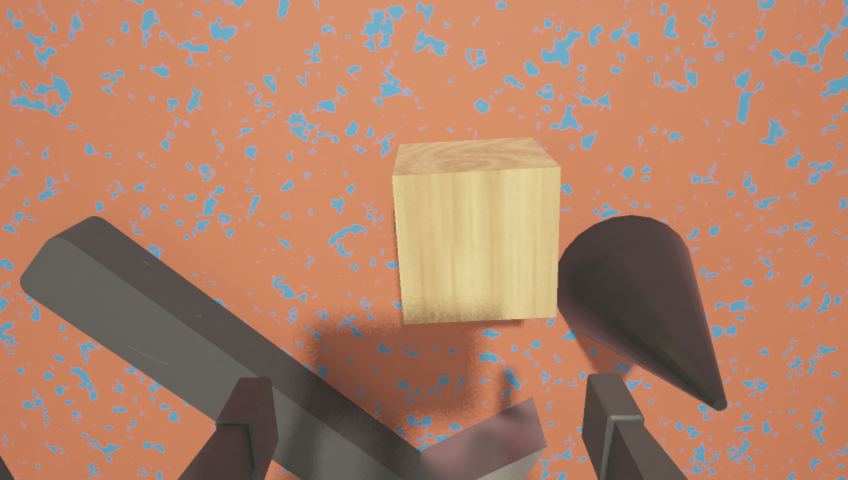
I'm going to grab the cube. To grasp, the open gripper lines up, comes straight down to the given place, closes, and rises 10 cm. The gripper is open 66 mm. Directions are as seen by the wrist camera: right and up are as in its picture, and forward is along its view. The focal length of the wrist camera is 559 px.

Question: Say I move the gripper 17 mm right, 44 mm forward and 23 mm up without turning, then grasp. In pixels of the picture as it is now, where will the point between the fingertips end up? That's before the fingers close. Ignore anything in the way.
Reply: (485, 284)

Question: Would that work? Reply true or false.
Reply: false
